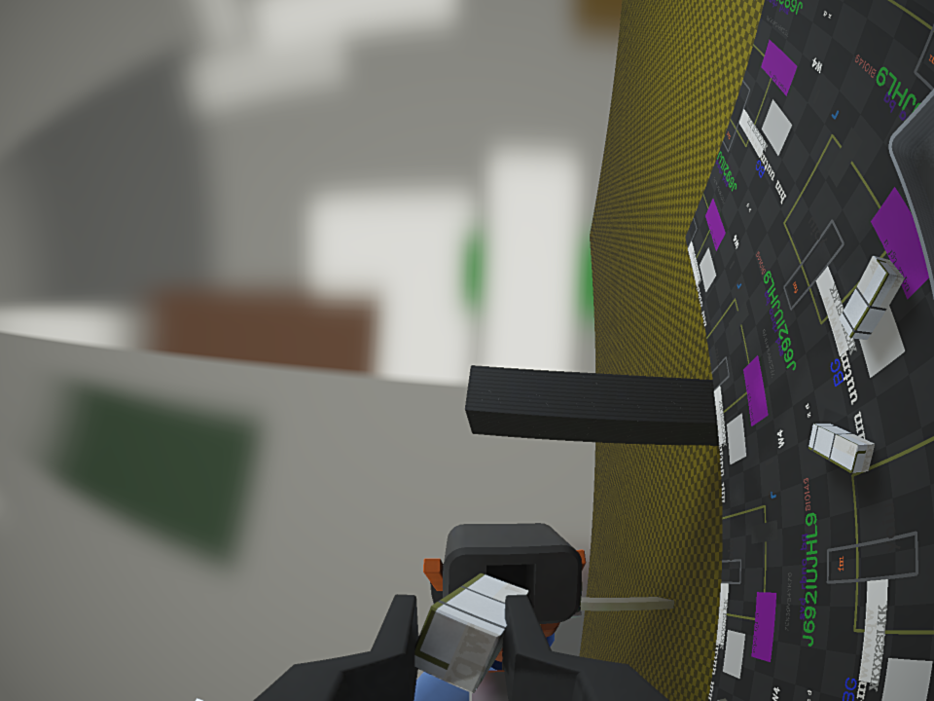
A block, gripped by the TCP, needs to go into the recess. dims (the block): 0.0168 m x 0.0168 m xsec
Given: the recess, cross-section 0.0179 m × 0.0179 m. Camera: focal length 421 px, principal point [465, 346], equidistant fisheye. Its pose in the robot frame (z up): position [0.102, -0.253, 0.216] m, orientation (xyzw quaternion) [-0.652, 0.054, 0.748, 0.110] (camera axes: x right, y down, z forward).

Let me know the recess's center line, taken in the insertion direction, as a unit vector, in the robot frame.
[-0.99, 0.00, 0.14]
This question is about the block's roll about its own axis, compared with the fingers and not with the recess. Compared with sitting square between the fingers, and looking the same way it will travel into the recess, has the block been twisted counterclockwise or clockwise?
clockwise
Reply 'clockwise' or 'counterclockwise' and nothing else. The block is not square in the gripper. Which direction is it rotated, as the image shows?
clockwise
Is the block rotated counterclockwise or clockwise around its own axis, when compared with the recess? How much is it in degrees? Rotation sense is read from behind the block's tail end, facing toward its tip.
Clockwise, 19°
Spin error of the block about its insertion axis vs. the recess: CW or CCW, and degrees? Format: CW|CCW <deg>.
CW 19
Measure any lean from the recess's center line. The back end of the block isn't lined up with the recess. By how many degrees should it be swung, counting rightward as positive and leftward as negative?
+13°
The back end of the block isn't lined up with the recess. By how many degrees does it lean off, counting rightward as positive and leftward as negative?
-13°
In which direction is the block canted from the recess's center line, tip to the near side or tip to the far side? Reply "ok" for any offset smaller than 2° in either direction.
Far side
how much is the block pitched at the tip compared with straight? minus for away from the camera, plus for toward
-12°
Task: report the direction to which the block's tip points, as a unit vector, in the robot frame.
[-0.98, -0.11, -0.15]
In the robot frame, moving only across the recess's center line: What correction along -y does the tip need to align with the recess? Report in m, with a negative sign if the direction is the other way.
-0.0013
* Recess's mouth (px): [510, 587]
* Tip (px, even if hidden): [495, 603]
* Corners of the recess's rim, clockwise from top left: [486, 565], [536, 563], [534, 607], [485, 609]
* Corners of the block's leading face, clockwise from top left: [482, 575], [526, 591], [509, 632], [466, 615]
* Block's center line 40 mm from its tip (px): [462, 640]
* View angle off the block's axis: 18°
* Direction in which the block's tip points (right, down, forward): [0.26, 0.35, 0.90]
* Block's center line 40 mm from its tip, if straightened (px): [508, 661]
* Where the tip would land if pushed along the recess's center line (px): [492, 589]
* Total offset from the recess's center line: 0.0066 m
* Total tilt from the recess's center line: 18°
